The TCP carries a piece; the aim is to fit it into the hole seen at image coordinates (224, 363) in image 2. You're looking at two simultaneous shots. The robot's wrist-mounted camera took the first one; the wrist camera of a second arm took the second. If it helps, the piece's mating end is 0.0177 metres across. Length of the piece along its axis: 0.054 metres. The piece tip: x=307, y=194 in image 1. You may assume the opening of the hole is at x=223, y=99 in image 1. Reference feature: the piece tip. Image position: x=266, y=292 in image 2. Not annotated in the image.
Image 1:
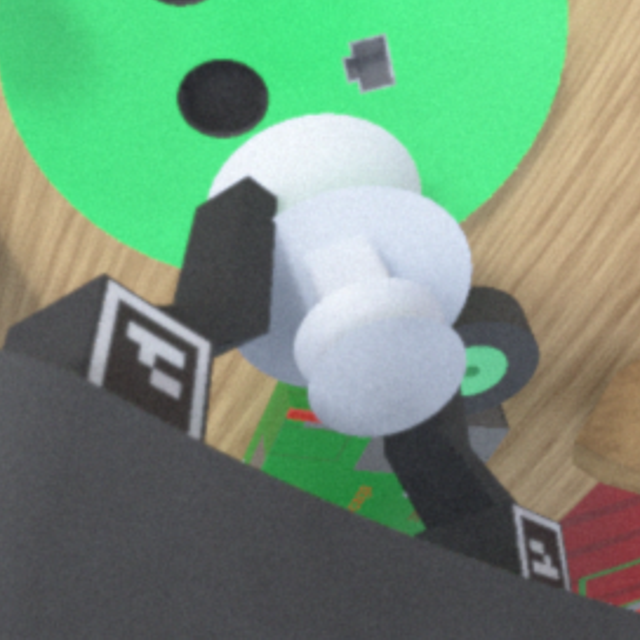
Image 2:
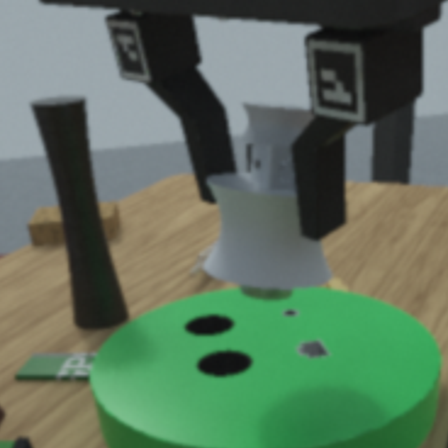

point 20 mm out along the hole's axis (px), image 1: x=222, y=150
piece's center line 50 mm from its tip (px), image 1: x=380, y=360
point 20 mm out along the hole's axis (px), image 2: x=219, y=310
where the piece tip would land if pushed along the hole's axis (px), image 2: x=269, y=368
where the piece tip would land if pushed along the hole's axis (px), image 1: x=296, y=119
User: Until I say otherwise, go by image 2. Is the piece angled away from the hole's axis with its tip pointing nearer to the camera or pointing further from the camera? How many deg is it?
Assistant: nearer, 5.3°
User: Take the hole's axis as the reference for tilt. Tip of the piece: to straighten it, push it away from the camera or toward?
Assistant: Away
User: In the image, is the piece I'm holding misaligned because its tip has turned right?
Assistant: No
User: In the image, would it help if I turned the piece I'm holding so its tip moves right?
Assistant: Yes
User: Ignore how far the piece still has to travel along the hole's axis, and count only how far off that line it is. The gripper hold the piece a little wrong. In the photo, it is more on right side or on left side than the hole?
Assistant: Right side
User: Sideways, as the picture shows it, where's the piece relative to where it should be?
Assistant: Too far right
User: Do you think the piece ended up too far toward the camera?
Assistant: Yes
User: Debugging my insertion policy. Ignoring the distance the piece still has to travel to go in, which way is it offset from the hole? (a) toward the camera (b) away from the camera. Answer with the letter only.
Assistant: a
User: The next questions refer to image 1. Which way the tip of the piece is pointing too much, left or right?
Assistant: It points too much to the left.
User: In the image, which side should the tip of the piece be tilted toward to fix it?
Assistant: Right
